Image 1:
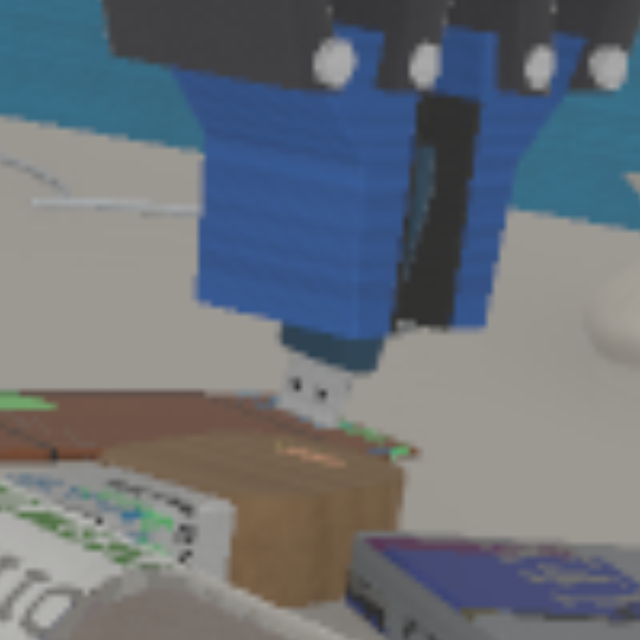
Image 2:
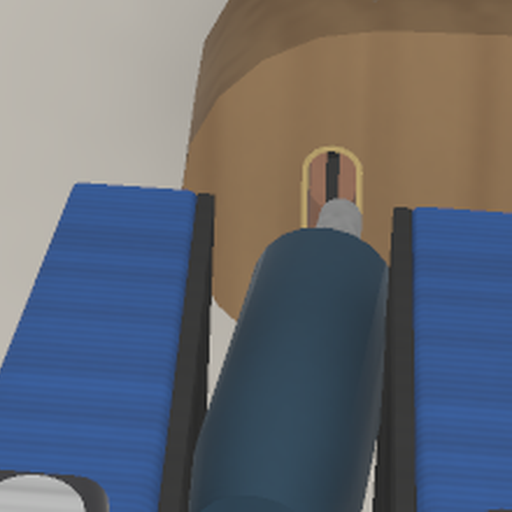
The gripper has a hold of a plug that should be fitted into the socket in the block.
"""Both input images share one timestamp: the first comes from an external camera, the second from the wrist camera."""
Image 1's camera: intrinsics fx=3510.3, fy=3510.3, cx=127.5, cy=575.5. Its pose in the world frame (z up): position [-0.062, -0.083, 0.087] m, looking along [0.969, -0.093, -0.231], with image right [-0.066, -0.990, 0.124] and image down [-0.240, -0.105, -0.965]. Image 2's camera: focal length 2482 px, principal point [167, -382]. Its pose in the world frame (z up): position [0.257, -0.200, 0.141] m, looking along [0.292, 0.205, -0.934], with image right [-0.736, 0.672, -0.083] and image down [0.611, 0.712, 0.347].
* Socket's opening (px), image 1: [308, 455]
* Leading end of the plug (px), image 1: [306, 418]
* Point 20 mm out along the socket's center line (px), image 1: [333, 276]
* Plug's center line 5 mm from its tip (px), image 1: [320, 375]
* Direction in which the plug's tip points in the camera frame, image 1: [-0.29, 0.93, 0.22]
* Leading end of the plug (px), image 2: [338, 260]
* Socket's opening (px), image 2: [331, 212]
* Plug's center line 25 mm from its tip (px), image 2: [275, 497]
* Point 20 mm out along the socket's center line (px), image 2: [323, 427]
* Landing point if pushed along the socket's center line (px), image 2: [339, 221]
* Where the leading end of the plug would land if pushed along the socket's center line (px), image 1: [301, 454]
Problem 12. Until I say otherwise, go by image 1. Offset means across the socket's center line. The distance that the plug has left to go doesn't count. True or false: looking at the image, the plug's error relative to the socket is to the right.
False
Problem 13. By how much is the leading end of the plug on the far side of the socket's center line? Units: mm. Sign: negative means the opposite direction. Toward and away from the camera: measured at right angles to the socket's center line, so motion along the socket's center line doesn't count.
-0.1
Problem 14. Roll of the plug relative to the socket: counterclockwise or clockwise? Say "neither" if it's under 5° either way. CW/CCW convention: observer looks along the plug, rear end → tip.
neither
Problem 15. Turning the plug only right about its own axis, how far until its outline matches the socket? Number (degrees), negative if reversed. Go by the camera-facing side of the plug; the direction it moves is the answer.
+2
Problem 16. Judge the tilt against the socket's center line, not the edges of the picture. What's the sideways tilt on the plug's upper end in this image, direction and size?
Right, 10°
